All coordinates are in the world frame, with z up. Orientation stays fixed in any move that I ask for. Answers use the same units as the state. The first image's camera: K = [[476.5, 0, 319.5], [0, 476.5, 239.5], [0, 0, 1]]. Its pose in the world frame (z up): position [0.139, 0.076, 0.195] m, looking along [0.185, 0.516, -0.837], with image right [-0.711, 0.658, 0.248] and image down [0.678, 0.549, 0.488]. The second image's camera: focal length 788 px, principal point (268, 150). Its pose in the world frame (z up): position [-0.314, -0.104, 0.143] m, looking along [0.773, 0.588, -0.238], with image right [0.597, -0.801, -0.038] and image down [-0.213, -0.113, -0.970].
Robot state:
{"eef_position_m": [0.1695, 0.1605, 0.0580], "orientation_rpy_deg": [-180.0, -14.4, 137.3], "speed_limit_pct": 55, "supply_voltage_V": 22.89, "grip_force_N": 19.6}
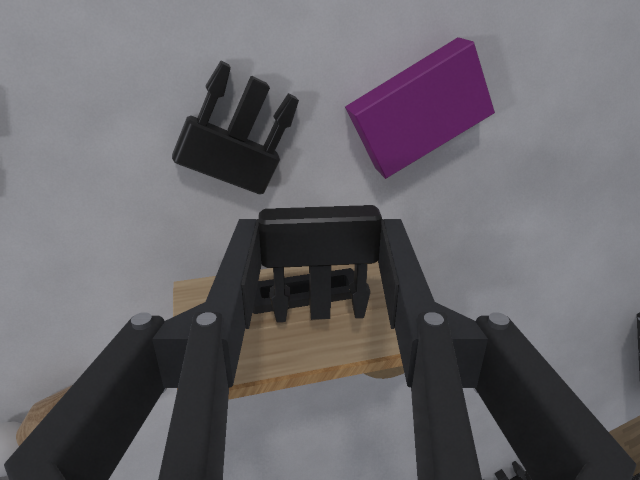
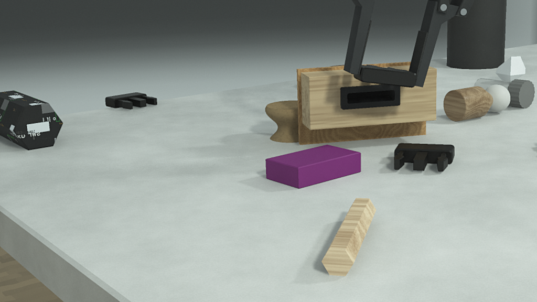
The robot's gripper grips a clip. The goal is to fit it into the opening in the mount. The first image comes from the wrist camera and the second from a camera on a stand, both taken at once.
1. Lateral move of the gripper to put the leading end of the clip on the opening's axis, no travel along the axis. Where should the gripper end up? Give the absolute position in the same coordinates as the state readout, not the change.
[0.1703, 0.1598, 0.0376]

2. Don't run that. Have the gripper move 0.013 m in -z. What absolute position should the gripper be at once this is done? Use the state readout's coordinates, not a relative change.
[0.1695, 0.1605, 0.0450]
